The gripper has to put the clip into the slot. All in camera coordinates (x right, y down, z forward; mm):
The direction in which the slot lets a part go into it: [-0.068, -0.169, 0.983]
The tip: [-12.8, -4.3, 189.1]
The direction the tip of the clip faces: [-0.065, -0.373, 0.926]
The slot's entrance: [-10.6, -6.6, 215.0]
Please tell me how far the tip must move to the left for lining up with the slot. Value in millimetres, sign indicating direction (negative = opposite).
-4.0
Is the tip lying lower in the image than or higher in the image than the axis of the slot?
higher
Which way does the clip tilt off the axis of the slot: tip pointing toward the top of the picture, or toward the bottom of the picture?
up
